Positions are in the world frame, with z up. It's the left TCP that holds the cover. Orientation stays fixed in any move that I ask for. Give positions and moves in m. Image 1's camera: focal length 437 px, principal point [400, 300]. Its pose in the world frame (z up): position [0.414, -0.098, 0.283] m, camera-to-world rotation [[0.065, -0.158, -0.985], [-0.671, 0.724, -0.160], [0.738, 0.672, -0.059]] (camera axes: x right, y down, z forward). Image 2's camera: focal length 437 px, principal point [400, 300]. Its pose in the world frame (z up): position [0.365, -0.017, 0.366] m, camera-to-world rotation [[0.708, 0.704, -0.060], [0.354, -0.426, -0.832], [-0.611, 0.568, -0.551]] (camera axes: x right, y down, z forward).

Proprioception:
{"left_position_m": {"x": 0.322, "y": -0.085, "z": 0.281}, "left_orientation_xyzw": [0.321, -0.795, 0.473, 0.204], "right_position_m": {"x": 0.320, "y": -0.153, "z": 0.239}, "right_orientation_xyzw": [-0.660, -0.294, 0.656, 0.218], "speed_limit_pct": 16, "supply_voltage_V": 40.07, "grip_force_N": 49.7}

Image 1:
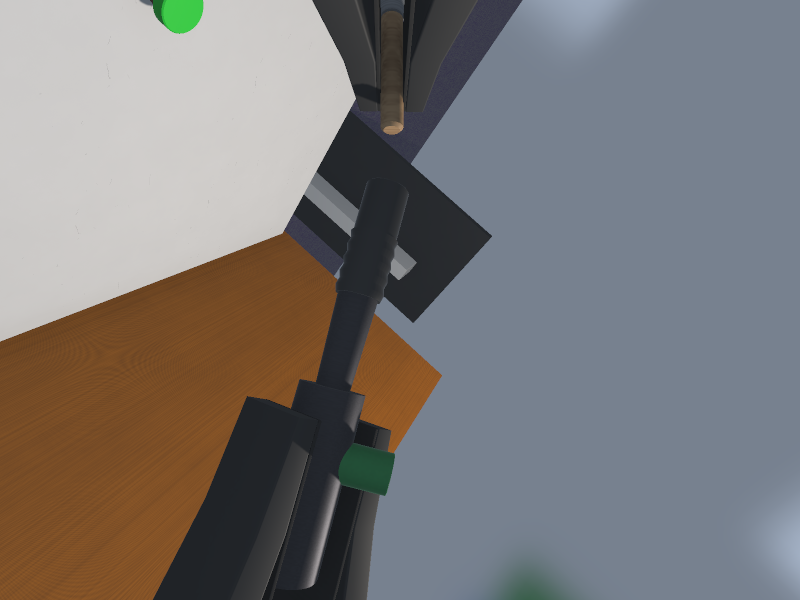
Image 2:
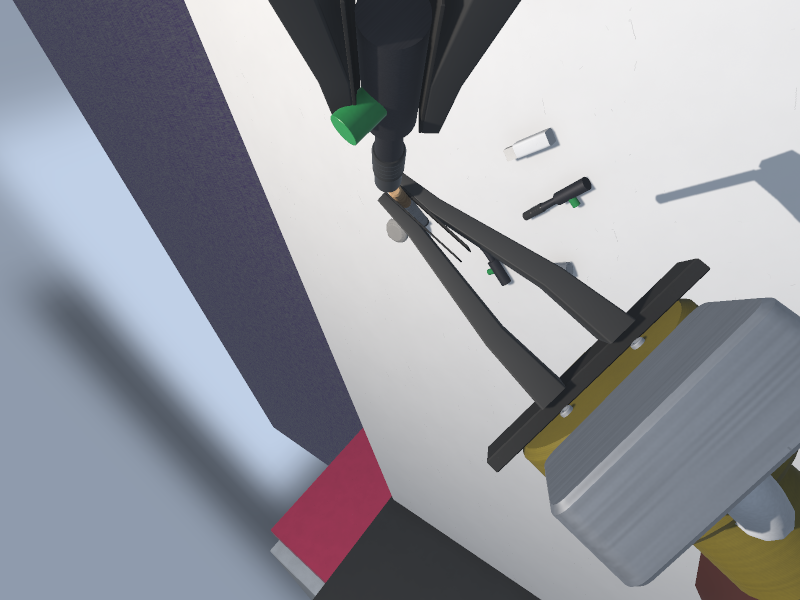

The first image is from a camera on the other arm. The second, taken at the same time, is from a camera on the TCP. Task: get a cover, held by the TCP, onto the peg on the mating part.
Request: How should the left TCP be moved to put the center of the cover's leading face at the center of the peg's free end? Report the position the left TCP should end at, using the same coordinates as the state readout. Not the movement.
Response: {"x": 0.323, "y": -0.095, "z": 0.273}

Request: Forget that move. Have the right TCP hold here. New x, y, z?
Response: {"x": 0.320, "y": -0.153, "z": 0.239}

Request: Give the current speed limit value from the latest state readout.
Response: 16%
